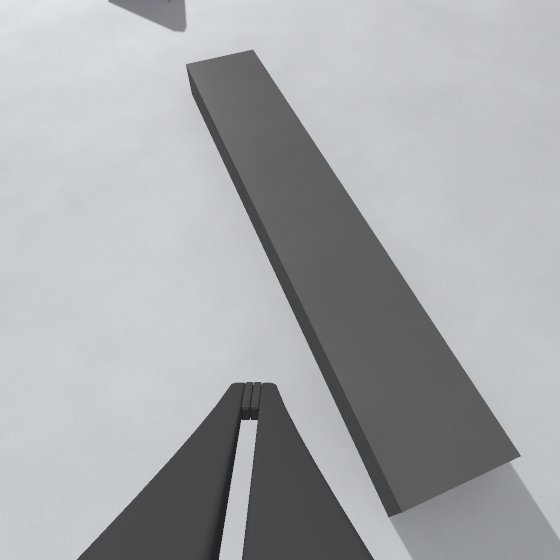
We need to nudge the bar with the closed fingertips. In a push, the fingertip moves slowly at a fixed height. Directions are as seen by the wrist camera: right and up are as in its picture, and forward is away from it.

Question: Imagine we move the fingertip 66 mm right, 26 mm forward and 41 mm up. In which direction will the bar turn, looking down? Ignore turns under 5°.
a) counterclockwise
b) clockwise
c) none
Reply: a
